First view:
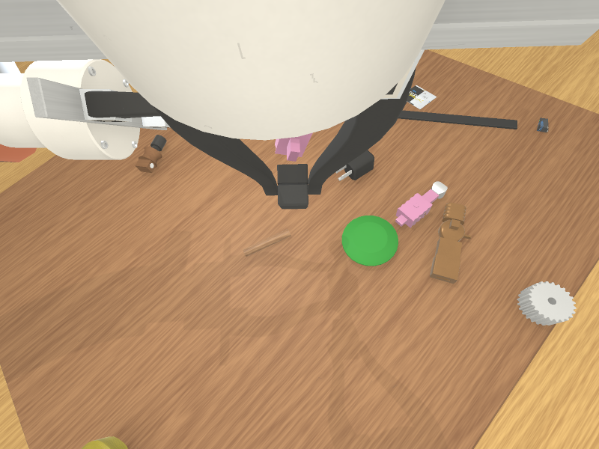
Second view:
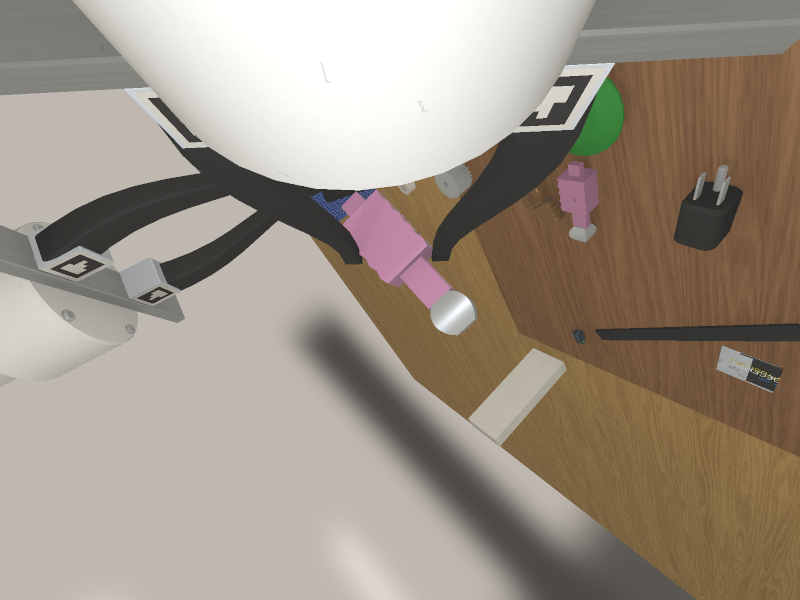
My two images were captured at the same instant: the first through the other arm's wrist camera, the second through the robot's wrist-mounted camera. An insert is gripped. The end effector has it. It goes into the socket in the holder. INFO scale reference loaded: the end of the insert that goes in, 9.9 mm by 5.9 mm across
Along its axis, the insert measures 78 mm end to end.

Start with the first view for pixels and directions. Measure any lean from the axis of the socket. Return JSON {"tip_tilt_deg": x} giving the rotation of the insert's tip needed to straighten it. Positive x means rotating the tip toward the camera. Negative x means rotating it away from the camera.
{"tip_tilt_deg": -20.9}

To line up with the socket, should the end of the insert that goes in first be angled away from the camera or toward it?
away
